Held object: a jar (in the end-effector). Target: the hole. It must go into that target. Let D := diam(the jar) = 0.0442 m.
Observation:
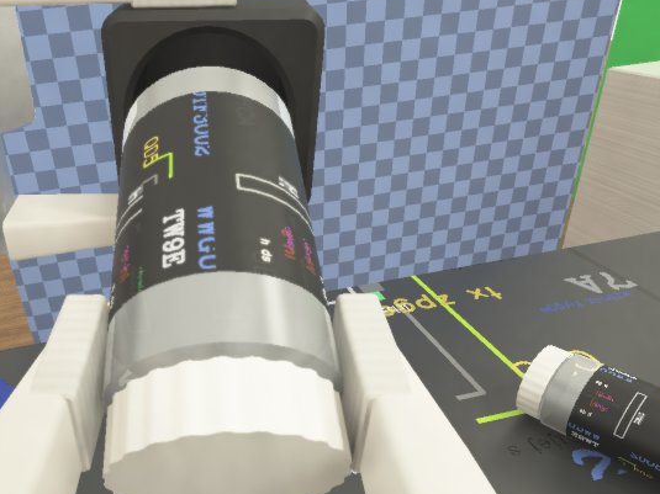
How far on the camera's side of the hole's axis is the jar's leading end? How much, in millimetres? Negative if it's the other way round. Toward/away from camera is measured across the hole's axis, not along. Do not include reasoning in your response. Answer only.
-0.4
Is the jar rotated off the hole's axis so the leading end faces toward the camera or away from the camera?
toward
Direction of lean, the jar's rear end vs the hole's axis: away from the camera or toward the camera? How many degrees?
19° away
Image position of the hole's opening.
(209, 120)
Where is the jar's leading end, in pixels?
(208, 138)
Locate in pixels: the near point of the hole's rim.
(216, 34)
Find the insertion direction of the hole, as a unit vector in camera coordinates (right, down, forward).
[0.02, -0.56, 0.83]
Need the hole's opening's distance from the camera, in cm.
16.9 cm
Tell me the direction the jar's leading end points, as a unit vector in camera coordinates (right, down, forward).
[-0.05, -0.81, 0.59]
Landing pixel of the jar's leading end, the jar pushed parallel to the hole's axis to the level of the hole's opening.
(209, 121)
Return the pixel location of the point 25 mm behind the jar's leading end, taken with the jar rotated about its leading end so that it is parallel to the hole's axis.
(205, 174)
